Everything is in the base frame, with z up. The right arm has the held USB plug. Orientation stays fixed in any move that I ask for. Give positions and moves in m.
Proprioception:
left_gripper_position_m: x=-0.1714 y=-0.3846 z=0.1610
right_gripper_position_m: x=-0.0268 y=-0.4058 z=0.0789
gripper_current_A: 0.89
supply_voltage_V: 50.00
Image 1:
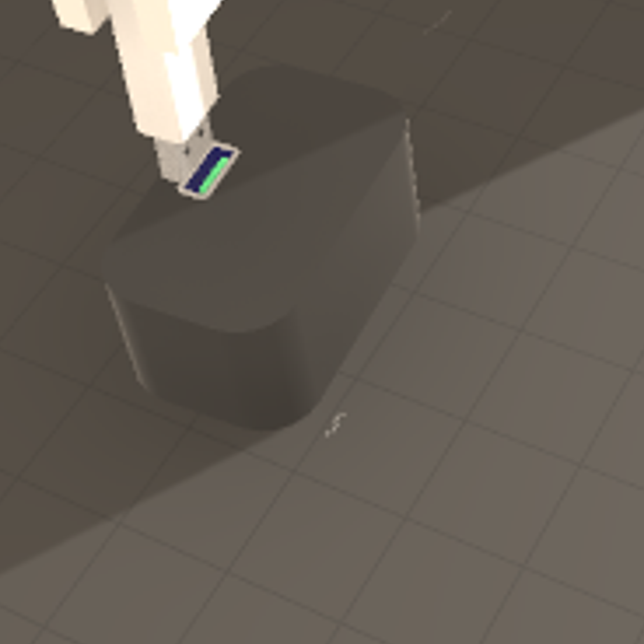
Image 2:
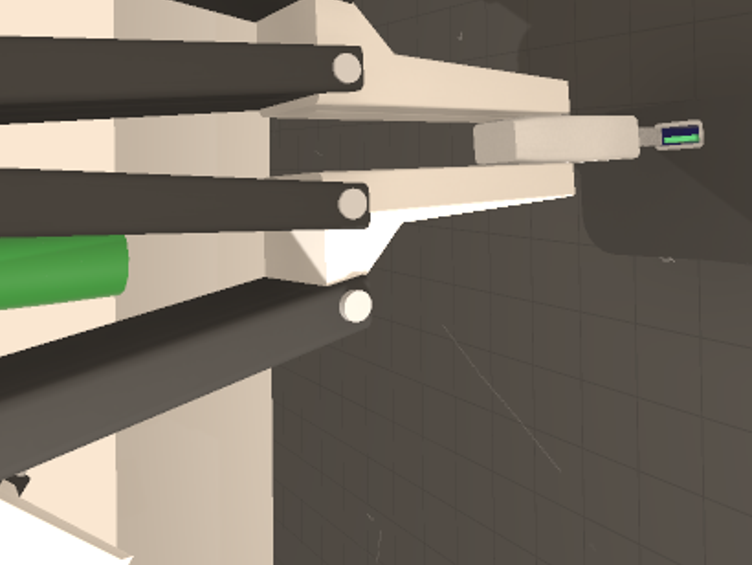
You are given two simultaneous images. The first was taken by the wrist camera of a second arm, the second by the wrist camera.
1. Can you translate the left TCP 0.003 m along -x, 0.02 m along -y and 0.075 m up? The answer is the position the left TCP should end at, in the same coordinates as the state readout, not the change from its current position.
x=-0.1744 y=-0.4046 z=0.2360
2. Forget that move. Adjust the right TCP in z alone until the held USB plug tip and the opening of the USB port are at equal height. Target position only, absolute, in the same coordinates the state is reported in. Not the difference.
x=-0.0268 y=-0.4058 z=0.0707
